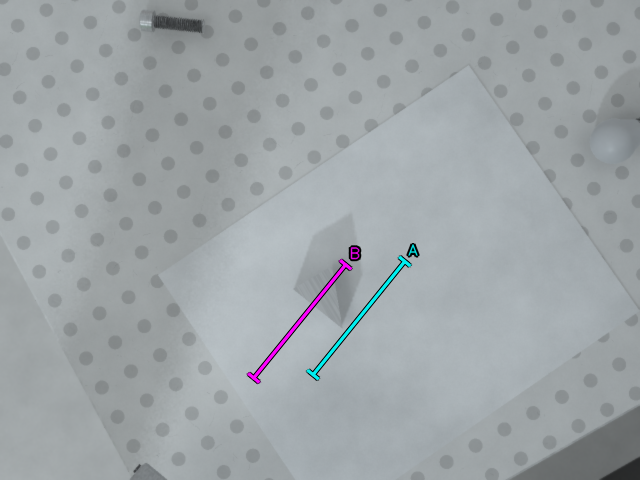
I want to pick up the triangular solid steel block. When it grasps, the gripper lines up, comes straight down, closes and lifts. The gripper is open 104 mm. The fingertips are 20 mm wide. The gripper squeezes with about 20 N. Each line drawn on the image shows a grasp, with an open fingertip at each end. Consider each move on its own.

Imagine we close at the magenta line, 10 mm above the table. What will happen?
It's held firmly, and lifts cleanly.

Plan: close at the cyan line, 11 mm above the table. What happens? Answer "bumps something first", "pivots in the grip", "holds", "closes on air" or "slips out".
holds
